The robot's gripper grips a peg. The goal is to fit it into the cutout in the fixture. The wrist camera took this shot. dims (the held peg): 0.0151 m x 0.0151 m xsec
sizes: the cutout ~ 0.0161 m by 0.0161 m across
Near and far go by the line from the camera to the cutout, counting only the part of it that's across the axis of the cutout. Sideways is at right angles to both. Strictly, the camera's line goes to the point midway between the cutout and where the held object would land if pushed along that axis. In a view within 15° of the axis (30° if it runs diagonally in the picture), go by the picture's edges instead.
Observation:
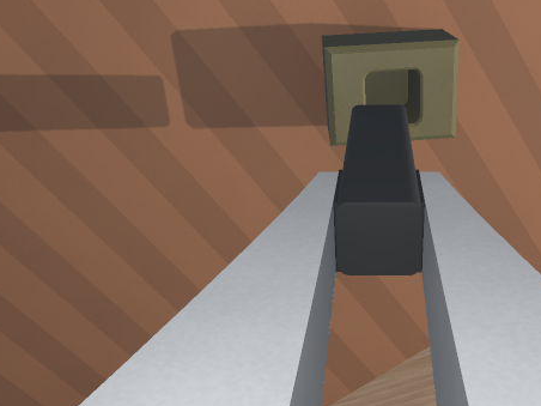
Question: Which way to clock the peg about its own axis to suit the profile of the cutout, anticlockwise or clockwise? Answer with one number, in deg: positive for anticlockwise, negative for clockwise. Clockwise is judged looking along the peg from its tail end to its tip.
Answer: 1
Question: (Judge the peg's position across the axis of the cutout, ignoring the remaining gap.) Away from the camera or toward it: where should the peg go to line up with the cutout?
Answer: Toward it
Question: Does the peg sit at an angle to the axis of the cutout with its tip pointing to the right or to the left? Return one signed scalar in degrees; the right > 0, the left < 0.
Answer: 7
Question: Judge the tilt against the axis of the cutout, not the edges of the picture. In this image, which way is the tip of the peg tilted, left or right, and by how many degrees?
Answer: Right, 7 degrees
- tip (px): (378, 131)
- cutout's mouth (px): (393, 98)
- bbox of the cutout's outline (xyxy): [364, 69, 420, 127]
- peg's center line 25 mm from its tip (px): (378, 164)
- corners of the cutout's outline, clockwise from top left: (364, 72), (420, 69), (420, 123), (366, 127)
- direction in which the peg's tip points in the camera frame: [0.03, -0.43, 0.90]
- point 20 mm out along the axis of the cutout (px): (405, 118)
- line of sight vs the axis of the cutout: 17 deg
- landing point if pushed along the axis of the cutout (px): (374, 120)
